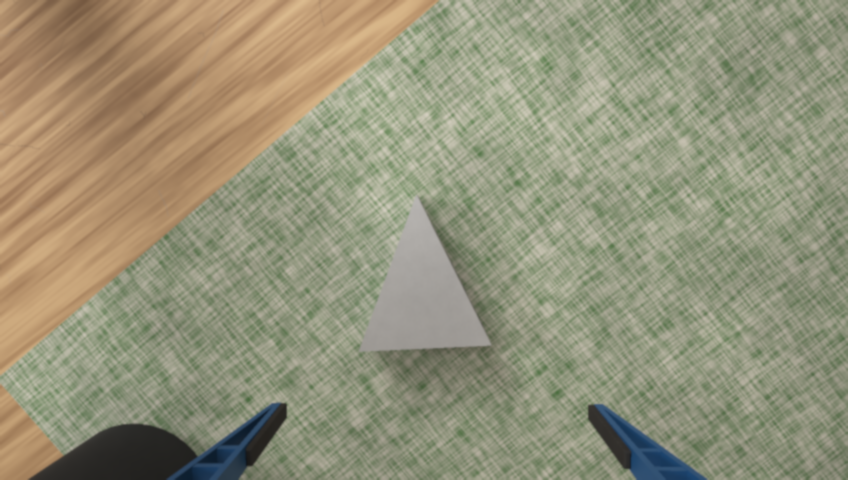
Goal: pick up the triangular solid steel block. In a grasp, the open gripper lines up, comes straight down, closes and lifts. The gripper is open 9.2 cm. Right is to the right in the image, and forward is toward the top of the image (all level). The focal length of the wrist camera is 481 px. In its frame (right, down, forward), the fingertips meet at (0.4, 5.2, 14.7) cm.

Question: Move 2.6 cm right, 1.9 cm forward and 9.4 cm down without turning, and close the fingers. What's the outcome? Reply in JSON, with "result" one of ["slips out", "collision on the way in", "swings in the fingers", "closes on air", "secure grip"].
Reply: {"result": "collision on the way in"}

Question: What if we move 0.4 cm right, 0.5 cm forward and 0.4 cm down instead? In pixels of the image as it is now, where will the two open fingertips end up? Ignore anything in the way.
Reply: (304, 389) and (597, 390)

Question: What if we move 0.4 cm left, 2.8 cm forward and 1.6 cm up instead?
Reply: (251, 335) and (593, 335)

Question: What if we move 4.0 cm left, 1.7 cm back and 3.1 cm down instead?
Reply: (209, 417) and (453, 418)

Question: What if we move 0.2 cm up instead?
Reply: (284, 413) and (590, 414)
